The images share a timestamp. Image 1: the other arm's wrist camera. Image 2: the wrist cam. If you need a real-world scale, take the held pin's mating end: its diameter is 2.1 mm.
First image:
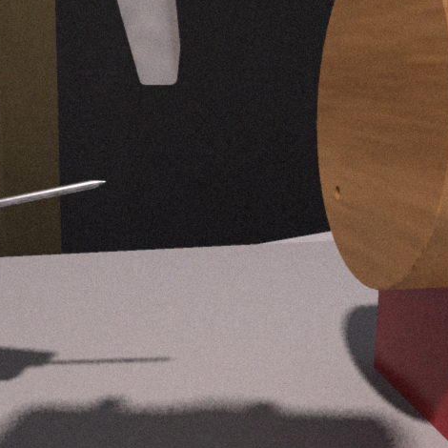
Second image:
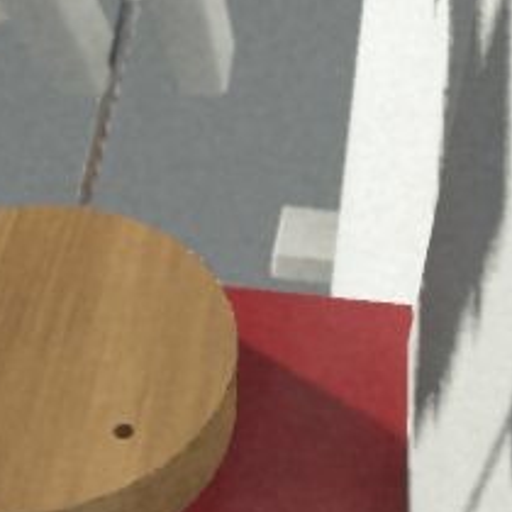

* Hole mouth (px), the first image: (337, 192)
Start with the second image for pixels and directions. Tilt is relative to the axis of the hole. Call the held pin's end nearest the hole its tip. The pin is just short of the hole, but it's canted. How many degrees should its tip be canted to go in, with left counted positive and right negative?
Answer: -9°
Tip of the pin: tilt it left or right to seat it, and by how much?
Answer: Right by 9°
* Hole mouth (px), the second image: (123, 431)
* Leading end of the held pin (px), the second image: (82, 207)
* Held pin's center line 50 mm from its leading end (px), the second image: (127, 14)
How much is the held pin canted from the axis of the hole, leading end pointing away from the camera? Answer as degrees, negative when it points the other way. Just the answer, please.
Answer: +19
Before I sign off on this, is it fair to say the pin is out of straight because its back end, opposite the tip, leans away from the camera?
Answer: No
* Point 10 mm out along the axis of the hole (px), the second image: (120, 402)
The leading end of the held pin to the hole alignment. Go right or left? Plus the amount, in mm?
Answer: Right, 3.1 mm
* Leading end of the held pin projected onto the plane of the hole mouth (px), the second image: (107, 428)
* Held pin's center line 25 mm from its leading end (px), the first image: (8, 201)
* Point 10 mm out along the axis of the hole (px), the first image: (302, 192)
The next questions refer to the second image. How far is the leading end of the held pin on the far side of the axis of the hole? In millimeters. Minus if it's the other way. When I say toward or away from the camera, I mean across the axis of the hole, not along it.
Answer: +1.2
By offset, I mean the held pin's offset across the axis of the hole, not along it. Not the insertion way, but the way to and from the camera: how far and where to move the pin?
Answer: 1.2 mm closer to the camera
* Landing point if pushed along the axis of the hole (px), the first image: (338, 180)
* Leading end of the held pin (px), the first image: (105, 181)
